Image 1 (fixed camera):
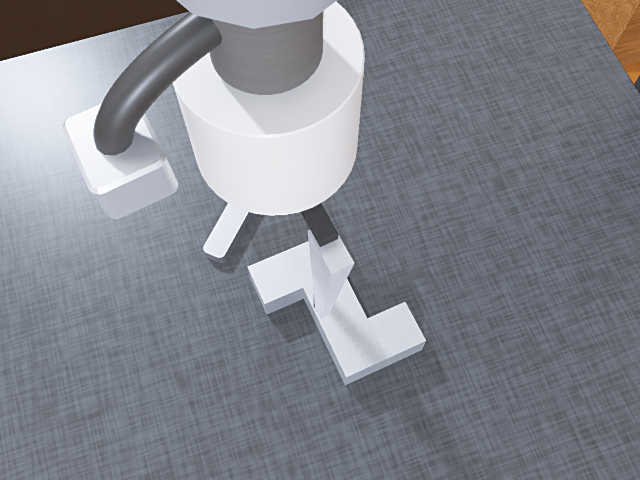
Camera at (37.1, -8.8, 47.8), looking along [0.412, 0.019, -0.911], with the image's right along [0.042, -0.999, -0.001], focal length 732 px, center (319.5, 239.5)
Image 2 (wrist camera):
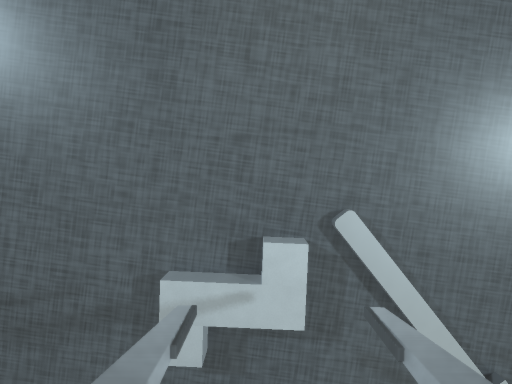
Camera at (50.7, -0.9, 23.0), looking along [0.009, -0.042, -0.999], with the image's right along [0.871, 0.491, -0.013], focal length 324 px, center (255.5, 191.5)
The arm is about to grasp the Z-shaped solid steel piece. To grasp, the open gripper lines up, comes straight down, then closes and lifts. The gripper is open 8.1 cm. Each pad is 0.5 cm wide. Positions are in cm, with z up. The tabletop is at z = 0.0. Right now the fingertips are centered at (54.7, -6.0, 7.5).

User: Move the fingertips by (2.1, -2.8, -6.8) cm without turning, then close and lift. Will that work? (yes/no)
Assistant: no

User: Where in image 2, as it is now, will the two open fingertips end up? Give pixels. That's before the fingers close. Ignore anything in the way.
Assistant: (222, 319) and (337, 320)
